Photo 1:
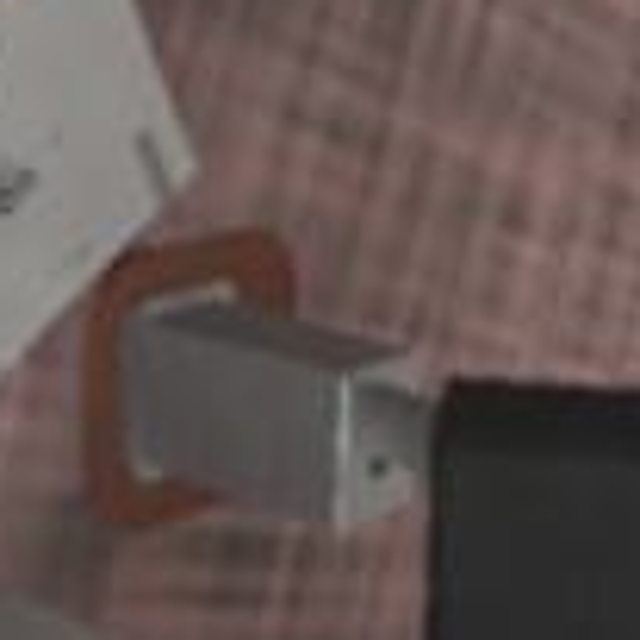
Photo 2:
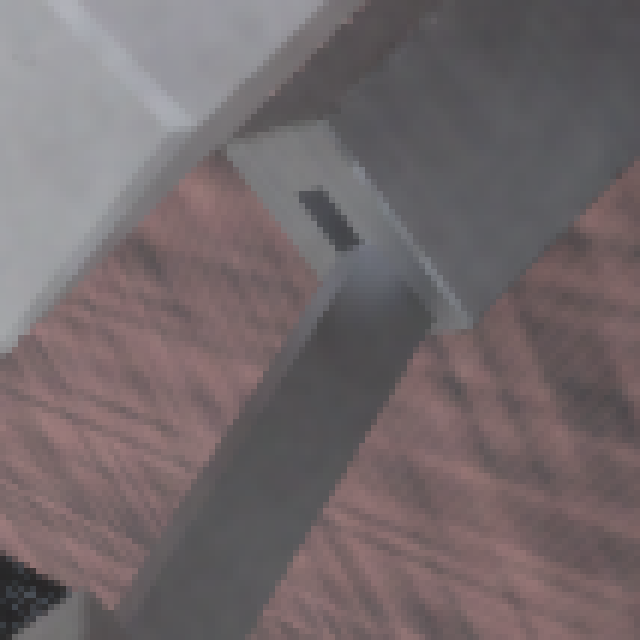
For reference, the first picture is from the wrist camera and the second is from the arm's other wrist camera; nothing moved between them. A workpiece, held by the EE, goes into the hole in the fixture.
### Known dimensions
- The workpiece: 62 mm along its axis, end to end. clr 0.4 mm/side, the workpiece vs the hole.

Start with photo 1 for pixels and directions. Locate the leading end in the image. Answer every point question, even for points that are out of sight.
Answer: (373, 415)
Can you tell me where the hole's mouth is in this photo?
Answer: (380, 442)
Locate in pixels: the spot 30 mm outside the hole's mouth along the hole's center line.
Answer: (601, 510)
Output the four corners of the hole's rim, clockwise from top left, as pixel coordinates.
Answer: (372, 410), (392, 403), (388, 474), (368, 482)
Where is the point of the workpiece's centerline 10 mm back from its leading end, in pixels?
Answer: (422, 438)
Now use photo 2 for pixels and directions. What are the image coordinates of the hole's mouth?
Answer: (342, 237)
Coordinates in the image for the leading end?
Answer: (387, 286)
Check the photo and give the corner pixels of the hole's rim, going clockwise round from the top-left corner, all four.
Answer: (294, 193), (322, 188), (390, 280), (361, 283)
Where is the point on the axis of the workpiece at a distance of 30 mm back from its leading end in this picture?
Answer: (206, 582)
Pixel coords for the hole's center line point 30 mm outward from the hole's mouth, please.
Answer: (63, 519)
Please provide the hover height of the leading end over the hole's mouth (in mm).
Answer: 1 mm
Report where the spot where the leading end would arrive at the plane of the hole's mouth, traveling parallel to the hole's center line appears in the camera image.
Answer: (395, 277)
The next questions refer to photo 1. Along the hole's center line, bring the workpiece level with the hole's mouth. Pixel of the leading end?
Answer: (367, 414)
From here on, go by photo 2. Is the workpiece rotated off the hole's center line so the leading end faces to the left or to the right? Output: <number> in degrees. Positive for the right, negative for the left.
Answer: -9
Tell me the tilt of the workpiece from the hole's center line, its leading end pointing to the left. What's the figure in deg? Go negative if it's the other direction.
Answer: 9
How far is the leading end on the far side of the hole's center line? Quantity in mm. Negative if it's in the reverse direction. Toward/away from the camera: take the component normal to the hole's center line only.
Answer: -1
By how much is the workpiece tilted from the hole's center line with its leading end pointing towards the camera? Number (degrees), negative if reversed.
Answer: -18
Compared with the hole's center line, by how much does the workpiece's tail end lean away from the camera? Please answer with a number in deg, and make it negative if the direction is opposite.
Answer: -18
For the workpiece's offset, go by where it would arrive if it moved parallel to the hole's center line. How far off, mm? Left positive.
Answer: -5 mm
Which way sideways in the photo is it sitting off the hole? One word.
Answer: right
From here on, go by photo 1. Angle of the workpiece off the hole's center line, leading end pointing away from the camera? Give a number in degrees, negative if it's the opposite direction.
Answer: 20
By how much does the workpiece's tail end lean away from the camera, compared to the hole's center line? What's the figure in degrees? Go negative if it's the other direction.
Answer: -20
